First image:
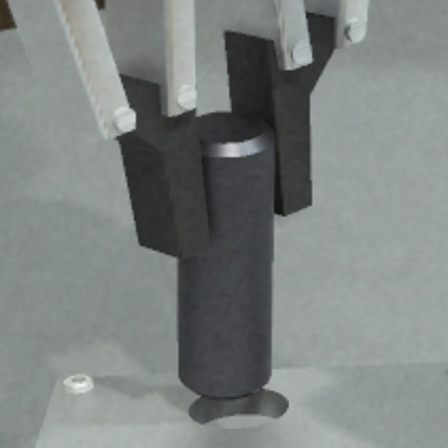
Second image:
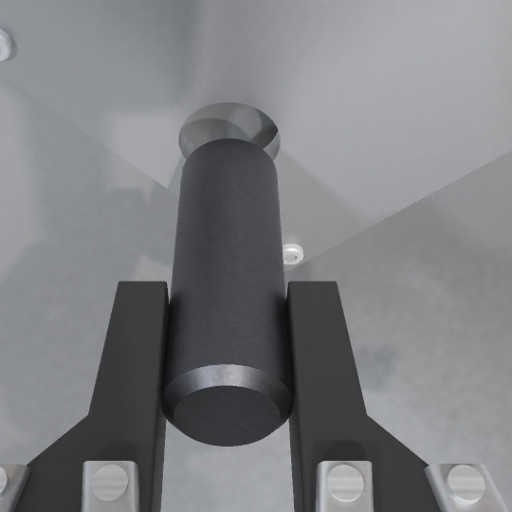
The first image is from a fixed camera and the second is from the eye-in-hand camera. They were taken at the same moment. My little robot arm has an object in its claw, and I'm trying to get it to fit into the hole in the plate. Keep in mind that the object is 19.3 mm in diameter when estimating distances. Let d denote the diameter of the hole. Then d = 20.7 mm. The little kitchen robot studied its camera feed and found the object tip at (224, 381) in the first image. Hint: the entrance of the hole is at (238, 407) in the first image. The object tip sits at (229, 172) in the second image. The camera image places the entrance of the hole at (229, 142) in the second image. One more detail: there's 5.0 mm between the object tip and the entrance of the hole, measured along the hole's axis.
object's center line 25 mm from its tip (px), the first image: (225, 276)
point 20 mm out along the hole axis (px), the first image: (231, 319)
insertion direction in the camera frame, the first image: [0.15, 0.91, 0.39]
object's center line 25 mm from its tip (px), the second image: (228, 257)
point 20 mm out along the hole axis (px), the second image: (226, 215)
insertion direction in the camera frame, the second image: [0.03, -0.78, 0.63]
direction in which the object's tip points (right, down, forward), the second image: [0.01, -0.68, 0.73]
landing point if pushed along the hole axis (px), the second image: (229, 155)
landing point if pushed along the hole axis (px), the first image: (226, 403)
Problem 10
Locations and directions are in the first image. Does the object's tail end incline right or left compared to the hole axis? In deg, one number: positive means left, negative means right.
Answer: -4
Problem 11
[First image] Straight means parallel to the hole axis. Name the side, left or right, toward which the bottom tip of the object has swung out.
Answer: left
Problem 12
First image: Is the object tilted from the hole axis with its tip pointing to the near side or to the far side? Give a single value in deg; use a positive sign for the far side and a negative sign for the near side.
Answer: +7
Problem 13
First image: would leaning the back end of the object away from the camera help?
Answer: yes
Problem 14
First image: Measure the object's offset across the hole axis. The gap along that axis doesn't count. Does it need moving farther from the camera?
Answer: No.
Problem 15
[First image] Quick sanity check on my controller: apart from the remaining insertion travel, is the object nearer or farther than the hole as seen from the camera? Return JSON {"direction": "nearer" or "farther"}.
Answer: {"direction": "farther"}
